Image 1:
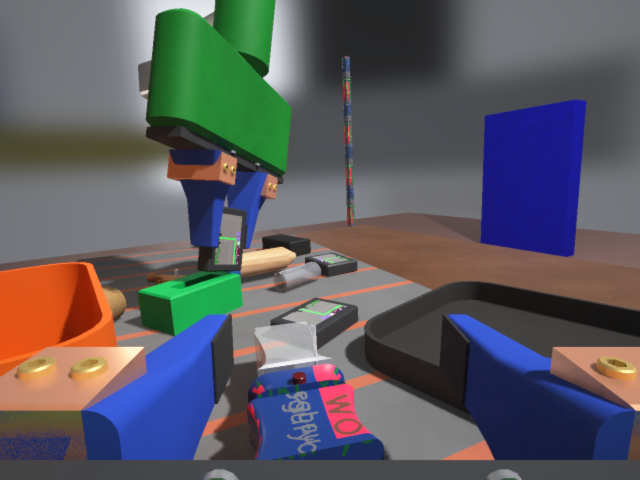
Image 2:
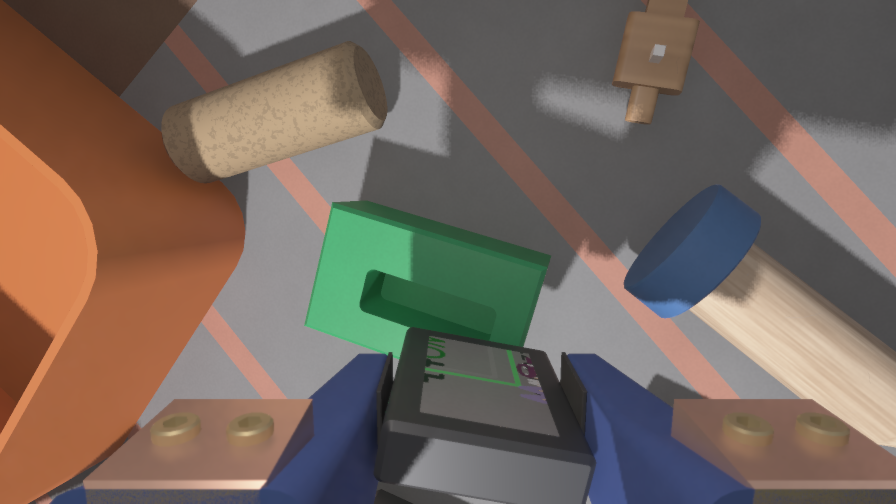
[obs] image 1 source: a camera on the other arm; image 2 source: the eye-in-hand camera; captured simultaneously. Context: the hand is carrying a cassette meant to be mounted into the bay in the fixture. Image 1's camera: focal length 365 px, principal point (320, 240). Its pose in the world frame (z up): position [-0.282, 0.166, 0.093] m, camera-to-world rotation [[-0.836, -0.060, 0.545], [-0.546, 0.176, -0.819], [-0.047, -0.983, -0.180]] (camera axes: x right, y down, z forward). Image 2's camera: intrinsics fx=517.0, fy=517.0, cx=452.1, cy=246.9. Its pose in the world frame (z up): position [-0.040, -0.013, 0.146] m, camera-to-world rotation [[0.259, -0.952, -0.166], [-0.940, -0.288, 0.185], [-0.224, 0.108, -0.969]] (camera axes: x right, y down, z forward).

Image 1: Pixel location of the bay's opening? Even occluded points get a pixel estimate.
(196, 280)

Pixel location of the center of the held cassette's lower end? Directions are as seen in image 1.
(220, 270)

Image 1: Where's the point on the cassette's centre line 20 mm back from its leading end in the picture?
(222, 242)

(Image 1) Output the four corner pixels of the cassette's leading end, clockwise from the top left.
(198, 270), (231, 269), (239, 271), (207, 272)

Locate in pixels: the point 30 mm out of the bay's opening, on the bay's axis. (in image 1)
(192, 237)

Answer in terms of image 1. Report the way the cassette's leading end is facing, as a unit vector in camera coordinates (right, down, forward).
[-0.09, 1.00, -0.01]

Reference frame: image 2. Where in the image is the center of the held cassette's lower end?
(473, 358)

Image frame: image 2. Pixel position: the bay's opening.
(425, 309)

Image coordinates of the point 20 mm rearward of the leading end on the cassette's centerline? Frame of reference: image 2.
(477, 397)

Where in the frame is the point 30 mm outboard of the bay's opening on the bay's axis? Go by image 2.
(383, 344)

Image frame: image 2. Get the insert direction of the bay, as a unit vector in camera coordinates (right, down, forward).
[0.22, -0.11, 0.97]

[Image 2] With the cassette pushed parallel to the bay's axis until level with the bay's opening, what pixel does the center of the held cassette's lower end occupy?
(476, 353)

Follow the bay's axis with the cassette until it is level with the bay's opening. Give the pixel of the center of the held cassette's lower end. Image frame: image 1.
(220, 276)

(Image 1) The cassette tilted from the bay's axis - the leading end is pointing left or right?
left

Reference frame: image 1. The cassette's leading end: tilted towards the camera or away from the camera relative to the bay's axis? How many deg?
8° towards

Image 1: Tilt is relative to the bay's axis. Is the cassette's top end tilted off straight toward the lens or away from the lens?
Away from the lens, 8 degrees.

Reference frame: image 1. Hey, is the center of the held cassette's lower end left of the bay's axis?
no

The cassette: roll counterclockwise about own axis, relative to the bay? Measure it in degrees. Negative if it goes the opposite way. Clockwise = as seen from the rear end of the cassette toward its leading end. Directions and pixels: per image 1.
4

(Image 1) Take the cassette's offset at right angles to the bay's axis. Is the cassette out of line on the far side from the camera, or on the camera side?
On the far side from the camera, 4.4 mm.

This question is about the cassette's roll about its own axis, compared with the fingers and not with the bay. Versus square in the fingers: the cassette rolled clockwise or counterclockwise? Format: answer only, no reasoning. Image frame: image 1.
clockwise
